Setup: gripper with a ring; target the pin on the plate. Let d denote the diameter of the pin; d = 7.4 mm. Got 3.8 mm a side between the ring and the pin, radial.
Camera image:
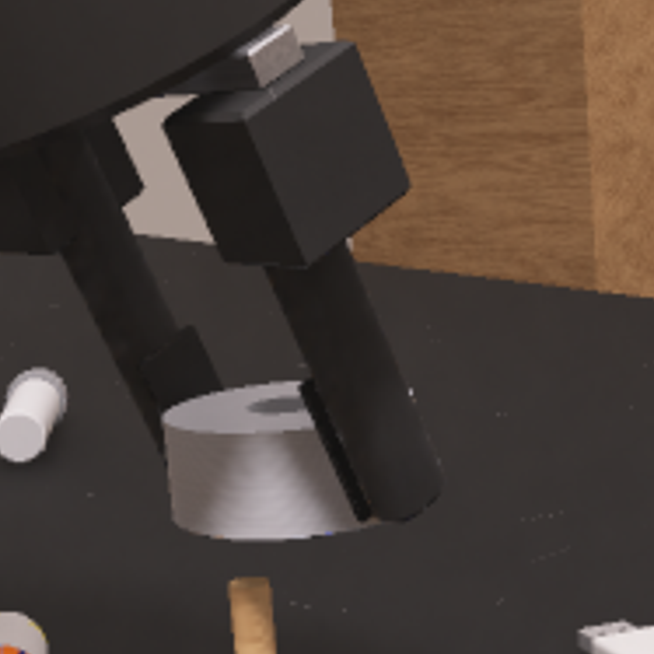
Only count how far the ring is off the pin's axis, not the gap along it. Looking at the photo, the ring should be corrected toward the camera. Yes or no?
Yes
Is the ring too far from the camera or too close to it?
Too far from the camera, by 7.7 mm.
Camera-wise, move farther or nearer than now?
Nearer
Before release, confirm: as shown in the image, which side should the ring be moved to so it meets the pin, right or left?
Left
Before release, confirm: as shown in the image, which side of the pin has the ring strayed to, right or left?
Right
